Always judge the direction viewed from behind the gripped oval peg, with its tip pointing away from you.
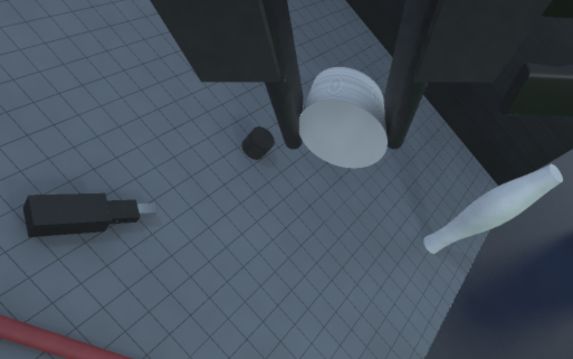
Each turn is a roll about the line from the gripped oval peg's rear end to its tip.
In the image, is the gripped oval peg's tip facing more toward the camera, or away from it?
Away
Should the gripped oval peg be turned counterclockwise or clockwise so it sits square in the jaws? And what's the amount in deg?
Counterclockwise, 22°
